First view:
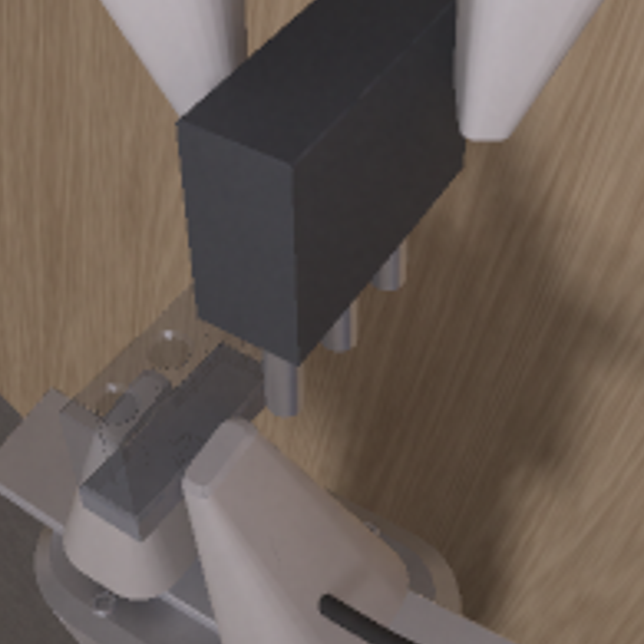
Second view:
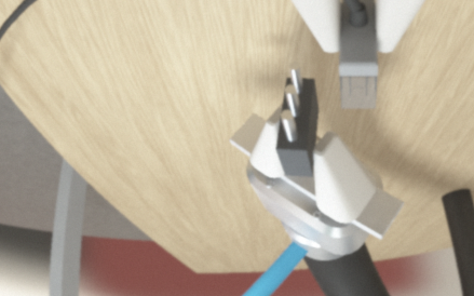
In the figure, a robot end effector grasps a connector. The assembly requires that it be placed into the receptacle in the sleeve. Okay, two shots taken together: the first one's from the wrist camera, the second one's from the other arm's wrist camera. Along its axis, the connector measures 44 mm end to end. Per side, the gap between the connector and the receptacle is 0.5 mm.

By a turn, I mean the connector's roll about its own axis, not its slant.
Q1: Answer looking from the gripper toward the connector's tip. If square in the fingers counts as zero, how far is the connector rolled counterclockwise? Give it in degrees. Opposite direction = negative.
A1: -31
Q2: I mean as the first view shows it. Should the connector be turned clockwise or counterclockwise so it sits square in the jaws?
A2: counterclockwise
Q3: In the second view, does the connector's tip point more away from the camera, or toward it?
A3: toward
